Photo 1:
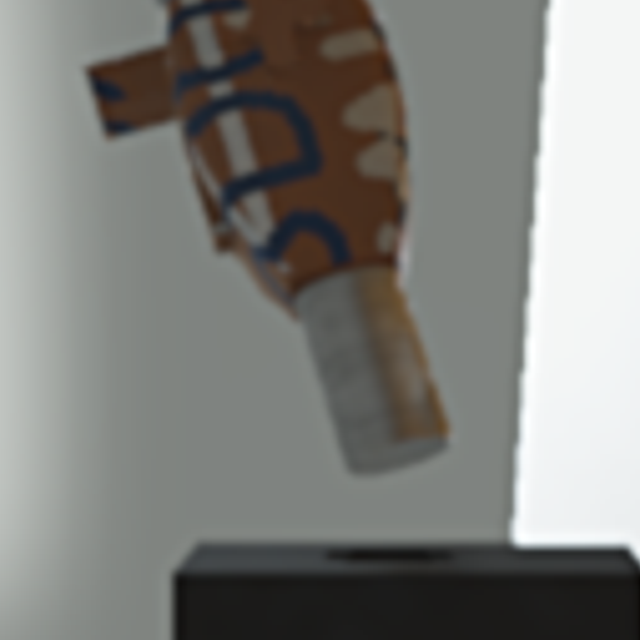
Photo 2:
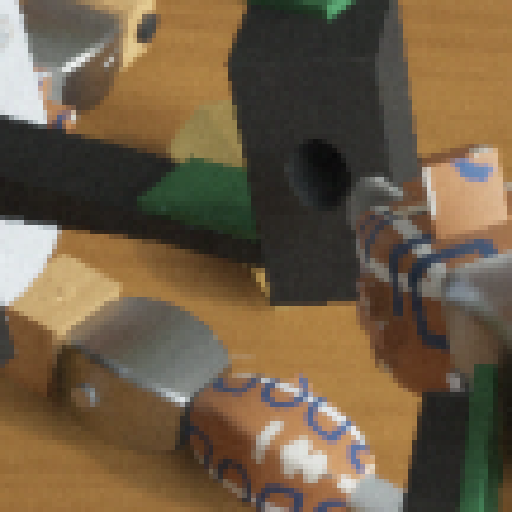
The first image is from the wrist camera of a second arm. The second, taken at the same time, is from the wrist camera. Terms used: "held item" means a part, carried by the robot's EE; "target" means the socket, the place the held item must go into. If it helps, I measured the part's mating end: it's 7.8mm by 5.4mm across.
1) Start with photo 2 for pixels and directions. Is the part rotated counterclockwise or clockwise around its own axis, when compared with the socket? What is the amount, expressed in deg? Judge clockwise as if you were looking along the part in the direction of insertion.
Counterclockwise, 3°
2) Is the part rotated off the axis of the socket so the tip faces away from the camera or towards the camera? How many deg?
Away, 25°
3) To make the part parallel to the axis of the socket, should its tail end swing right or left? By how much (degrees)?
Left, 18°
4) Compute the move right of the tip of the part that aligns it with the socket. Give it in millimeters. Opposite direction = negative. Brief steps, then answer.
Tip at (374, 212), socket at (319, 175)
Gap along the axis ≈ 6.0 mm
Pushed straight in, it lands at (380, 179)
Its miss has a component of 60.8 px right
Scale that way ≈ 9.86 px/mm
Offset = 60.8 / 9.86 = 6.2 mm
Final answer: -6.2
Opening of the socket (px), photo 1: (388, 555)
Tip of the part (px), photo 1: (400, 457)
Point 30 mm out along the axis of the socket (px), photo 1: (388, 91)
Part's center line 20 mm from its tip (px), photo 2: (435, 264)
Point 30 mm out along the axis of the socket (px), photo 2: (273, 362)
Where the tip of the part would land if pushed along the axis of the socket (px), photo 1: (400, 543)
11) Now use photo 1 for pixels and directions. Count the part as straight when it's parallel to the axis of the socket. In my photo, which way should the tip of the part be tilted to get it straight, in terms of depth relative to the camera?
Away from the camera
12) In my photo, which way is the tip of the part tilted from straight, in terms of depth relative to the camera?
Toward the camera
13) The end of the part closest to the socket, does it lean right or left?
It leans right.
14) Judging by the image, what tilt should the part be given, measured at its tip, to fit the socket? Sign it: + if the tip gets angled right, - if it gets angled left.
-17°
